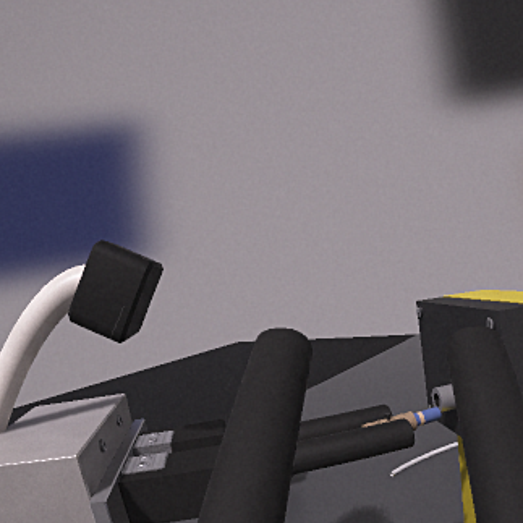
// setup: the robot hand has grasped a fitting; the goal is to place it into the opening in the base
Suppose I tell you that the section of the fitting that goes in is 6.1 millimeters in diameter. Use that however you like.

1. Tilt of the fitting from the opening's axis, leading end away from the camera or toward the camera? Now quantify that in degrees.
Hard to tell from this view: probably between 17° toward and 14° away. A closer look or another angle would help.

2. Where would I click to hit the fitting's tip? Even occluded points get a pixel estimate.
[437, 413]

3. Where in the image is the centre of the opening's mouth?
[436, 400]

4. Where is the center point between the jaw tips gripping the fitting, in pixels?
[398, 424]

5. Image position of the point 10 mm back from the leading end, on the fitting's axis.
[418, 419]

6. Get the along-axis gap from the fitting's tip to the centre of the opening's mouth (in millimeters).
1.6 mm

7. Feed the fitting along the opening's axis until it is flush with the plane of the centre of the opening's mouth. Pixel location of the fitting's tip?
[441, 412]

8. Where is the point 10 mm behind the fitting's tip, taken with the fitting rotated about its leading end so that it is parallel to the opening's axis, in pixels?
[417, 418]
